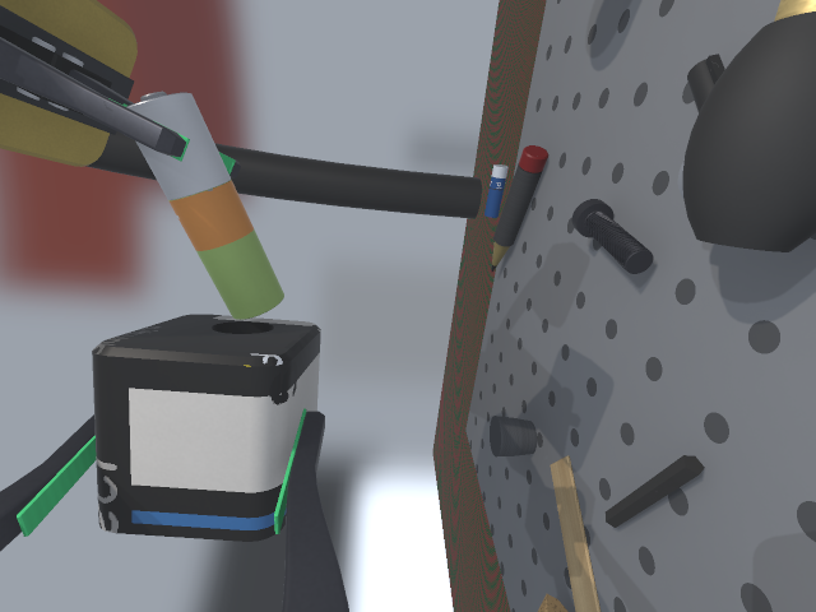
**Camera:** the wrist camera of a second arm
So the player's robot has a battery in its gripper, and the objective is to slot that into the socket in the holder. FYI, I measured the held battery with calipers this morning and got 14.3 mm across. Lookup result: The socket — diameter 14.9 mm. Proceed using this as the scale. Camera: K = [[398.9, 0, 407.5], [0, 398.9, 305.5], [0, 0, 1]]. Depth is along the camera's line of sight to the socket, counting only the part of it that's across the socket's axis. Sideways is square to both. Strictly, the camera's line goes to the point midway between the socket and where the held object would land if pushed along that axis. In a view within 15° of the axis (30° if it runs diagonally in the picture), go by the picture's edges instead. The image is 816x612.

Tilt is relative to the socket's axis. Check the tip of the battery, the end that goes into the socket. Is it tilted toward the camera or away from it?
Away from it

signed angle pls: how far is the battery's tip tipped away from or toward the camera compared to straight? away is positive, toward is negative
+13°

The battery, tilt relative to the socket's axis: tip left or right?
Right

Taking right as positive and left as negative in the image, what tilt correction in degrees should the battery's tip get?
-25°

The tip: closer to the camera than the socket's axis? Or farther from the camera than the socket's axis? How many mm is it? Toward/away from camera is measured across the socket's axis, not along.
5 mm farther

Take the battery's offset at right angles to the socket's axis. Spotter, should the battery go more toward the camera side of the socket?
Yes

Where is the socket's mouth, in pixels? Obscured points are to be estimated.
(243, 327)

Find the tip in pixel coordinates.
(259, 305)

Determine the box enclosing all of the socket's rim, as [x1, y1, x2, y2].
[211, 321, 274, 334]

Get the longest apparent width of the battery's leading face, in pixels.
57

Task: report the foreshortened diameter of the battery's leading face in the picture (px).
19

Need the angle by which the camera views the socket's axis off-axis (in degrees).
78

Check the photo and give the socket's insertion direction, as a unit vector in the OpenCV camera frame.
[-0.08, 0.99, 0.15]

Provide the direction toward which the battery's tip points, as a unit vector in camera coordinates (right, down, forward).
[0.25, 0.85, 0.47]

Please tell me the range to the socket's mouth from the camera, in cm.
10.9 cm

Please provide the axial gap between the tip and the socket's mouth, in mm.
5

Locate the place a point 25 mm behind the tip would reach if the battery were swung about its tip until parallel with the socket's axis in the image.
(261, 209)

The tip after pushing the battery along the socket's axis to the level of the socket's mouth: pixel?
(258, 323)
